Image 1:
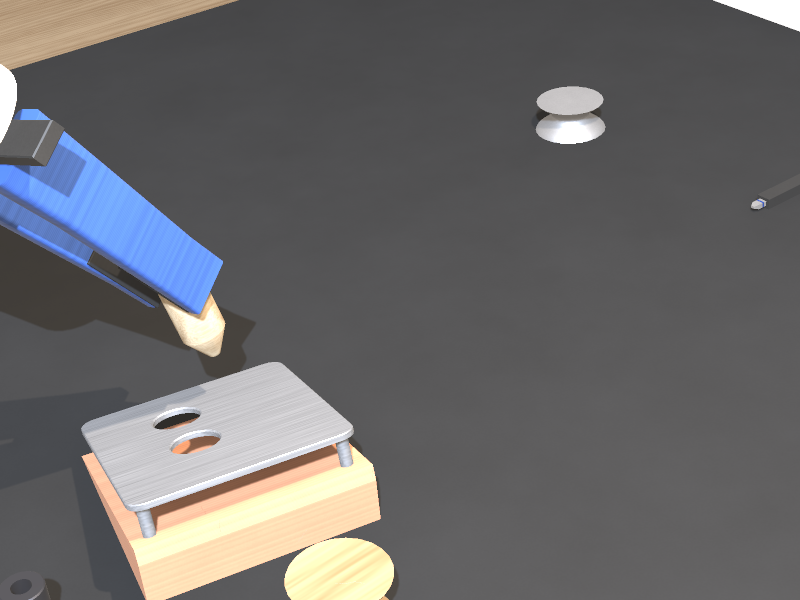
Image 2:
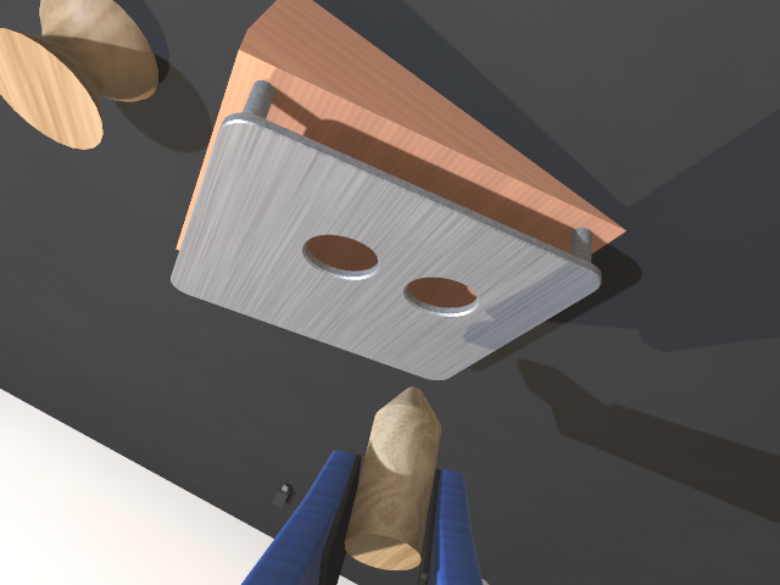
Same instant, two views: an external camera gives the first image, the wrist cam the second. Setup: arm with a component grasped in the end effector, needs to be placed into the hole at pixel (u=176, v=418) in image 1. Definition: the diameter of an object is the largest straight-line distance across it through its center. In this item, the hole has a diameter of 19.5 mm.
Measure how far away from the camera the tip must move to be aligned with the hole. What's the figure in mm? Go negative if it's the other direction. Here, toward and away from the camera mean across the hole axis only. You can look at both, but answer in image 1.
-10.4
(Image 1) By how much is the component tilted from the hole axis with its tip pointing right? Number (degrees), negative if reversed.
12
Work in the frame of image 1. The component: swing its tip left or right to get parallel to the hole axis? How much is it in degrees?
Left, 12 deg
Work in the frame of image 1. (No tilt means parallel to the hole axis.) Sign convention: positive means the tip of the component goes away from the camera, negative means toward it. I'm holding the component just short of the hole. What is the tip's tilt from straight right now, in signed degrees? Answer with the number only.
9
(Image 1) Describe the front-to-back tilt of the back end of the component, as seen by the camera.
Leaning toward the camera
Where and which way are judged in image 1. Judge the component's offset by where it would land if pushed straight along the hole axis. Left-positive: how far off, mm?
-21.4 mm
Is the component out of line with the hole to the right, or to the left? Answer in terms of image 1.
right
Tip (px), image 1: [215, 353]
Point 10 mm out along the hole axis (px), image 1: [170, 395]
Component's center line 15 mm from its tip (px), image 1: [200, 323]
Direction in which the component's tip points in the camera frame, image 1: [0.34, 0.81, 0.49]
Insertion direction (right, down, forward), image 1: [0.19, 0.93, 0.32]
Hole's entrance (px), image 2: [440, 297]
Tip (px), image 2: [414, 392]
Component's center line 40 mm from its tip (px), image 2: [388, 521]
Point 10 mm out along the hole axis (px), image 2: [435, 330]
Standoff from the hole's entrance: 18.9 mm
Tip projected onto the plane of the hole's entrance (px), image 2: [424, 334]
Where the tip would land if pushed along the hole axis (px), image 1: [225, 395]
